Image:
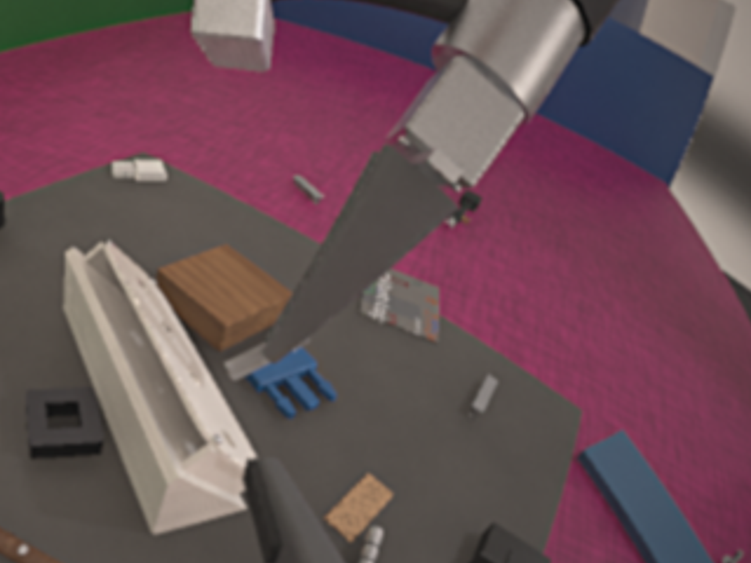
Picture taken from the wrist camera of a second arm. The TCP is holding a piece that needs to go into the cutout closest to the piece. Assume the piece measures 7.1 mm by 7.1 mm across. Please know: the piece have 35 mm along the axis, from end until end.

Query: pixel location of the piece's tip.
(228, 372)
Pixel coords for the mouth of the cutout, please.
(195, 378)
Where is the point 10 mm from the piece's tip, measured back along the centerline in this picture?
(251, 361)
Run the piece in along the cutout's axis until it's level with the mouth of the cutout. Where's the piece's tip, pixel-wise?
(204, 391)
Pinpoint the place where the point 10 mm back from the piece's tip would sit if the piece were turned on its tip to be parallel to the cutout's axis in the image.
(248, 357)
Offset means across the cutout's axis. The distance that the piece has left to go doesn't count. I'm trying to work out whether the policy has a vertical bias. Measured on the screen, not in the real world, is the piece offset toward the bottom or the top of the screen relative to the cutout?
Bottom
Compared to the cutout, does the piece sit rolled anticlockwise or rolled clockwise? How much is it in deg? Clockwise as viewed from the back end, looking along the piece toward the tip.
Hard to tell from this view: somewhere between 63° clockwise and 0°. A closer look or another angle would help.
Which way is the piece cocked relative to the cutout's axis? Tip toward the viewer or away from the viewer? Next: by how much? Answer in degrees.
Hard to tell from this view: somewhere between 29° toward and 4° away. A closer look or another angle would help.
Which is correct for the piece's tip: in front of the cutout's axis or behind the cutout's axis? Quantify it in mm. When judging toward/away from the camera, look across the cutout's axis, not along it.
Hard to tell from this view: somewhere between 8.0 mm in front and 13.0 mm behind. A closer look or another angle would help.
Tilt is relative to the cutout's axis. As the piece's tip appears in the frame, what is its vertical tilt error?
Tip tilted up
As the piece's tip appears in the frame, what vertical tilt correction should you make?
Tip tilted down
